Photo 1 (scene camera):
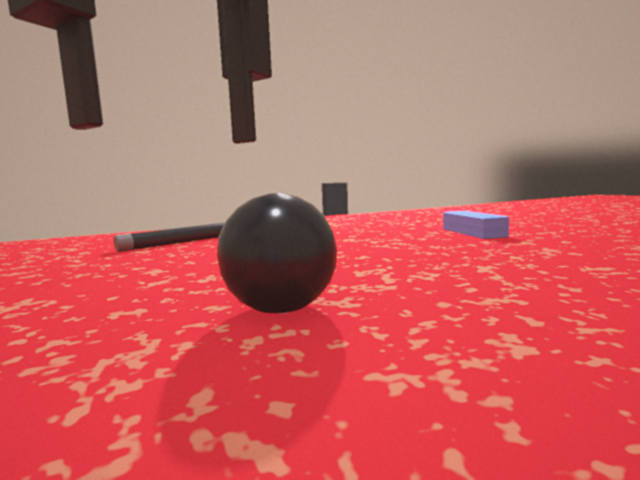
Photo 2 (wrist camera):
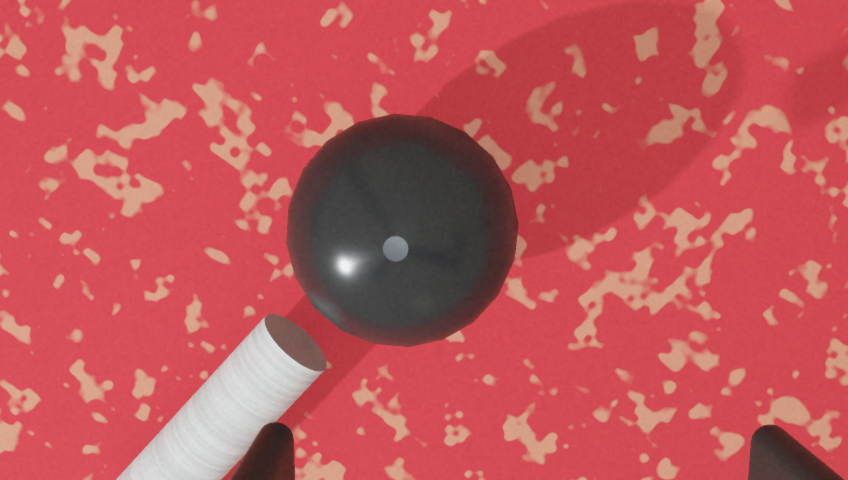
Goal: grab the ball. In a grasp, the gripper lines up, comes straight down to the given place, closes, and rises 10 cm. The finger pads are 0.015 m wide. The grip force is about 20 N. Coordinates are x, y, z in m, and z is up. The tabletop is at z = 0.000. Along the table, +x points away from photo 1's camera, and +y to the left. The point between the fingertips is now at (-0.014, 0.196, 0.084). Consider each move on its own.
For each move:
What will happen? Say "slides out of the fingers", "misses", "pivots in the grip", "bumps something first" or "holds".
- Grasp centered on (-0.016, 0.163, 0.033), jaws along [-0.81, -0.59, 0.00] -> holds
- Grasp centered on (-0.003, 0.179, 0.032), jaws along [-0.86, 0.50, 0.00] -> slides out of the fingers
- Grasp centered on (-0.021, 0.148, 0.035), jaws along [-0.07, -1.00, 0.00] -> holds
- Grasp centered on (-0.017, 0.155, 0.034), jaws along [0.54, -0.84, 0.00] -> holds
